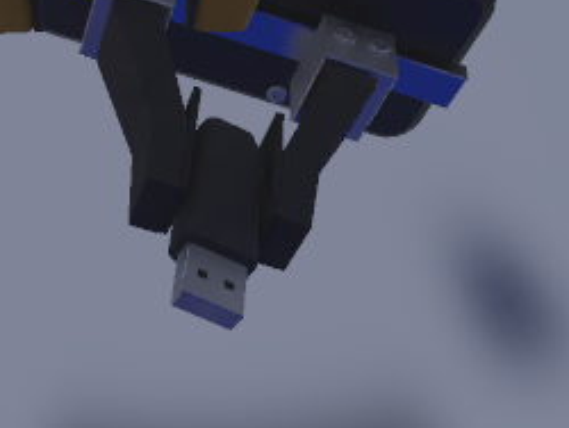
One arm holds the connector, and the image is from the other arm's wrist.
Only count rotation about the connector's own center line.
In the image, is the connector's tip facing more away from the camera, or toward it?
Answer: toward
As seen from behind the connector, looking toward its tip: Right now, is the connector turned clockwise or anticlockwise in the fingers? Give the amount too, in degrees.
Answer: anticlockwise, 9.9 degrees
